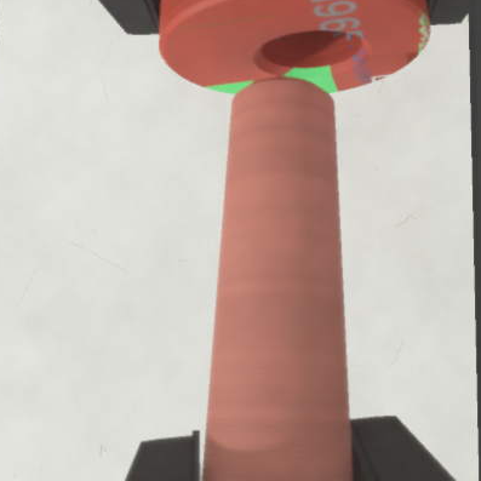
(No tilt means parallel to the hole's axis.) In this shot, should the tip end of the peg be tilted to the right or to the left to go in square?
It should be tilted to the left.
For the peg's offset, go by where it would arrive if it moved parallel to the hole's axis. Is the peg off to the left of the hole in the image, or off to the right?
It's off to the left.
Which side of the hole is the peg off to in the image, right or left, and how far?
Left, 7.2 mm
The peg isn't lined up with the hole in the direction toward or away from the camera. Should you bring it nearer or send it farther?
Farther
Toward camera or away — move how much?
4.2 mm away from the camera.
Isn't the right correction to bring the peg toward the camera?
No
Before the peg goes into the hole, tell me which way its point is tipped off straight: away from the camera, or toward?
Away
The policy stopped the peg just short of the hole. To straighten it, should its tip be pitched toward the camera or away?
Its tip should be pitched toward the camera.
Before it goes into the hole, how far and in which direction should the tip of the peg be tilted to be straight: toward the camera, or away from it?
11° toward the camera
